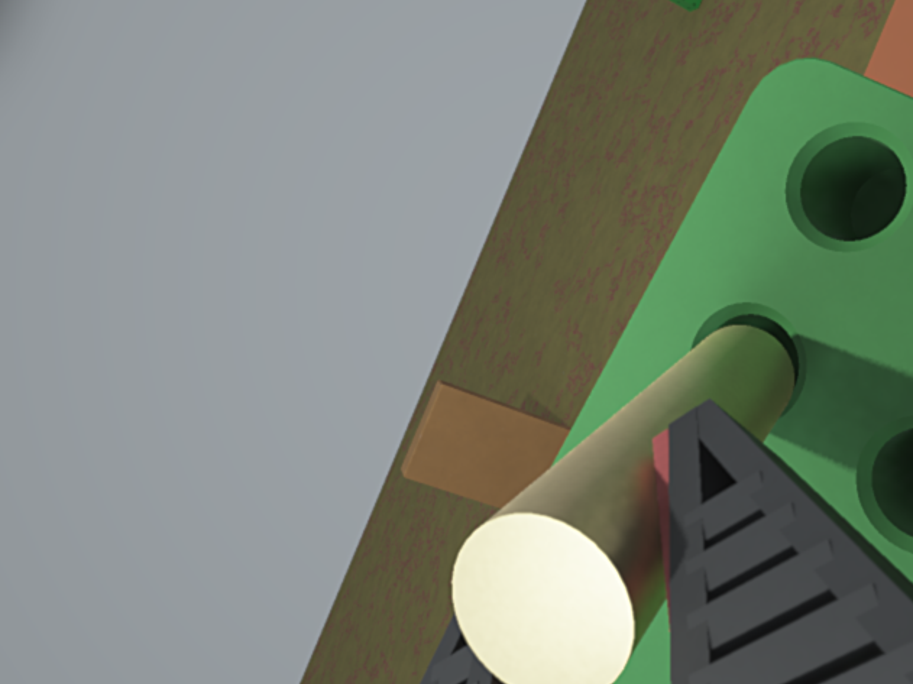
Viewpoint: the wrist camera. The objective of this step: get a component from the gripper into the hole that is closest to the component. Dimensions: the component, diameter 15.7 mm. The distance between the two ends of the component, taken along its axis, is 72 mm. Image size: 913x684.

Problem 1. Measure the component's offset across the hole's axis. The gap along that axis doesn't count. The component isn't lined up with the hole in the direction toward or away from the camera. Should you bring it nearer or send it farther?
Farther
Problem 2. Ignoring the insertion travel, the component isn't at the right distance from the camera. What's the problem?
It's too close to the camera.
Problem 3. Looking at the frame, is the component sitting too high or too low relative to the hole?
Too low
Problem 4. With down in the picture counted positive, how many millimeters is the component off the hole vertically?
2 mm
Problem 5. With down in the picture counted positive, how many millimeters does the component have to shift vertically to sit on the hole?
-2 mm
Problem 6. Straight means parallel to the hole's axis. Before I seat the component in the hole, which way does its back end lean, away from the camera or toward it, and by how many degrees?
Toward the camera, by 8.3 degrees.
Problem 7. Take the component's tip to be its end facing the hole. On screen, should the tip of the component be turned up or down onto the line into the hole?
down
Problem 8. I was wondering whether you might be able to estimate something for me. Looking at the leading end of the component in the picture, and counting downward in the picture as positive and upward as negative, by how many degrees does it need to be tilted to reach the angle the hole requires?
+13.7°
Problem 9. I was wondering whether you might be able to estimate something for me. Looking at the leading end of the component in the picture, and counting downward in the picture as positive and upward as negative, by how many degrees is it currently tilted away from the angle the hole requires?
-13.7°
